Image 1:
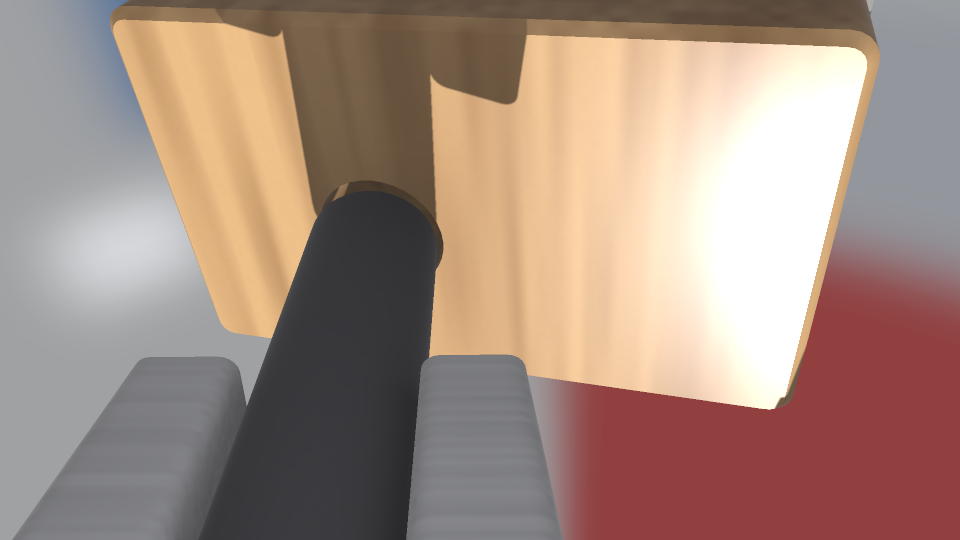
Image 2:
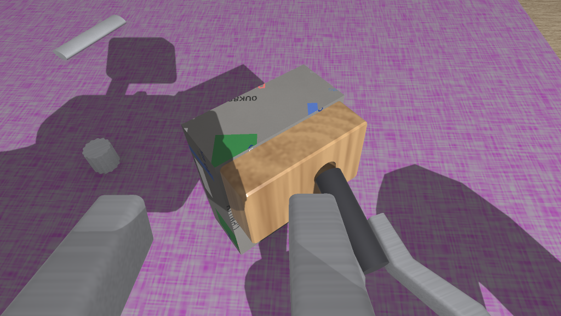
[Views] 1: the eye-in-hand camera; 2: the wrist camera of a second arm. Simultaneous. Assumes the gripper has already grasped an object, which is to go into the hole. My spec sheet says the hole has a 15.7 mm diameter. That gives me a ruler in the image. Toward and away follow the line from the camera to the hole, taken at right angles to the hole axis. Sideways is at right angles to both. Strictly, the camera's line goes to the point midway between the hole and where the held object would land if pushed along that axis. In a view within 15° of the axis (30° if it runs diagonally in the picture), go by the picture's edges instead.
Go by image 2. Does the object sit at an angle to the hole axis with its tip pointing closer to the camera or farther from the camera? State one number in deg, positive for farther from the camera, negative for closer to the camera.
0
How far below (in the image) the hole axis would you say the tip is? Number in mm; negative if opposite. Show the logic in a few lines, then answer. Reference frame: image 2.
Tip at (328, 175), hole at (325, 172)
Gap along the axis ≈ 2.7 mm
Pushed straight in, it lands at (325, 172)
Its miss has a component of 0.0 px down in the image
Scale that way ≈ 1.83 px/mm
Offset = 0.0 / 1.83 = 0.0 mm
=> 0.0
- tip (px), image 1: (373, 248)
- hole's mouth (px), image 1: (381, 235)
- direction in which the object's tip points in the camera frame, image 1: [0.00, -0.51, 0.86]
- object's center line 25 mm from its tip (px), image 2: (348, 216)
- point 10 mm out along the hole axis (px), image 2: (337, 184)
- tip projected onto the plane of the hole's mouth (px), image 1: (381, 235)
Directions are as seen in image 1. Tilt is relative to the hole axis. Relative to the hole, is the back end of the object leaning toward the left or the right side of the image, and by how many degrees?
Toward the right side, 9 degrees
